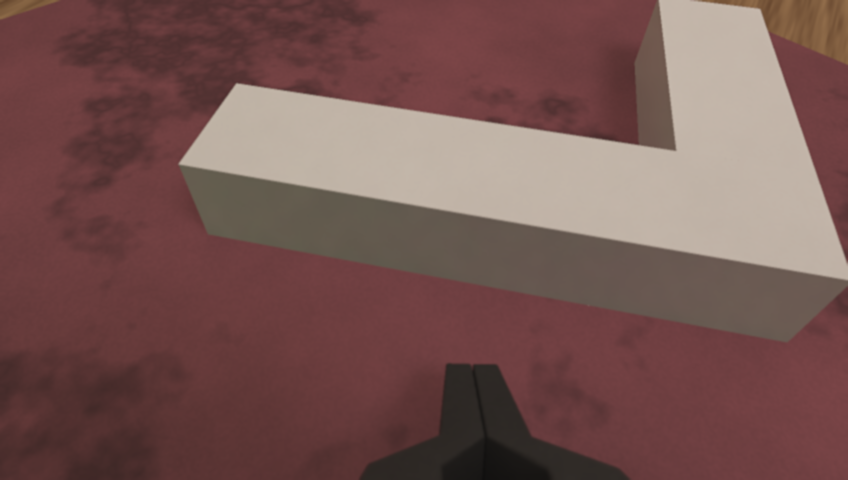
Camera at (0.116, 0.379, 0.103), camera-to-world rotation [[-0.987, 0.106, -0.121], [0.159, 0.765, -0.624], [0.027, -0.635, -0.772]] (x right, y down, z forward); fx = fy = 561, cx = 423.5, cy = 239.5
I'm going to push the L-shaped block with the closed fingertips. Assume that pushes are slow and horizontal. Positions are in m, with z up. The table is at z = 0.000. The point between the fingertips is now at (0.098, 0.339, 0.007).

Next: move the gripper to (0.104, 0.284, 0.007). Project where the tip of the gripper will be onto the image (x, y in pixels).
(400, 187)

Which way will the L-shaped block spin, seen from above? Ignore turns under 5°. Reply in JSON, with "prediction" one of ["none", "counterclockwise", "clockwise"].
{"prediction": "clockwise"}
